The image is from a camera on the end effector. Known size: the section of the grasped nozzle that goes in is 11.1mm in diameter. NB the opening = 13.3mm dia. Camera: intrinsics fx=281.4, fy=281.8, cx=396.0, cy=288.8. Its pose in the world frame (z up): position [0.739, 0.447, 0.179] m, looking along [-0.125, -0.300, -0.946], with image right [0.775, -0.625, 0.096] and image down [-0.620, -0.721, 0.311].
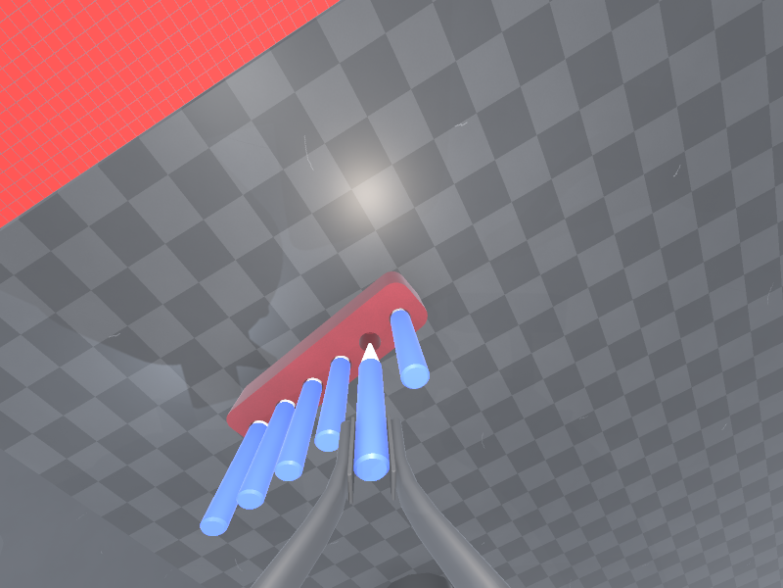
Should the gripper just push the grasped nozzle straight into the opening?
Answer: Yes. It's lined up and straight, so push it straight in.
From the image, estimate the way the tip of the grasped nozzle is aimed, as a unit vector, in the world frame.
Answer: [0.00, 0.00, -1.00]
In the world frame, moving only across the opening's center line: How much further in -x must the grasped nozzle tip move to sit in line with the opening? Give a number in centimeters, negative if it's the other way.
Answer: 0.00
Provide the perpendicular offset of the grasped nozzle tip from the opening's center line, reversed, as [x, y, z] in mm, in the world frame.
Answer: [0.0, 0.0, 0.0]
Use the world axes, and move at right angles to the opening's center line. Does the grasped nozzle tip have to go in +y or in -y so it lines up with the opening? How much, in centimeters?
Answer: 0.00 cm
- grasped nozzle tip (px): x=370, y=344
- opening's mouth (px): x=370, y=342
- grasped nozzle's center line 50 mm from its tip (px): x=370, y=402
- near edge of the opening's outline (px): x=369, y=332
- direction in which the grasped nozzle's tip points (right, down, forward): [-0.10, -0.31, 0.95]
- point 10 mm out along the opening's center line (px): x=370, y=350
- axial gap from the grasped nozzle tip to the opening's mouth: 0.30 cm
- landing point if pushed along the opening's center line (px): x=370, y=342
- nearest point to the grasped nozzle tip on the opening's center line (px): x=370, y=344
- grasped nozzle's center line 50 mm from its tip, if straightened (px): x=370, y=402
